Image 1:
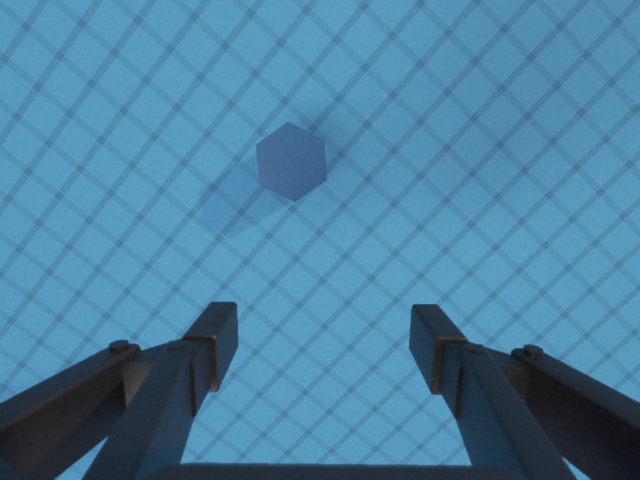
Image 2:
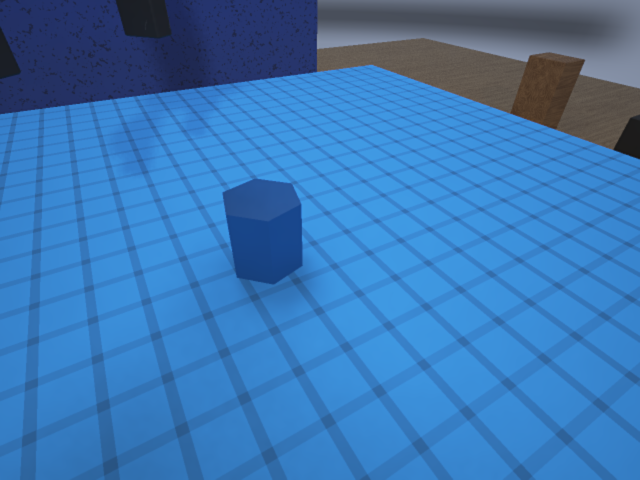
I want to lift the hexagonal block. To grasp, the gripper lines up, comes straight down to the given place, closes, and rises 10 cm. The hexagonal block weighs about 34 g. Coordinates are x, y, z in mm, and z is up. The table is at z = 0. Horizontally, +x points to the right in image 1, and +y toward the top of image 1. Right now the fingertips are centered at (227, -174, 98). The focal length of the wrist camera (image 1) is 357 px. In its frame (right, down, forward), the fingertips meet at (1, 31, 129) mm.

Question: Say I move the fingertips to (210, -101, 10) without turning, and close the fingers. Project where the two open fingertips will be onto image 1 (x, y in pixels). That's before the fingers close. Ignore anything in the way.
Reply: (237, 138) and (347, 139)

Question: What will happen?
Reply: It's held firmly, and lifts cleanly.
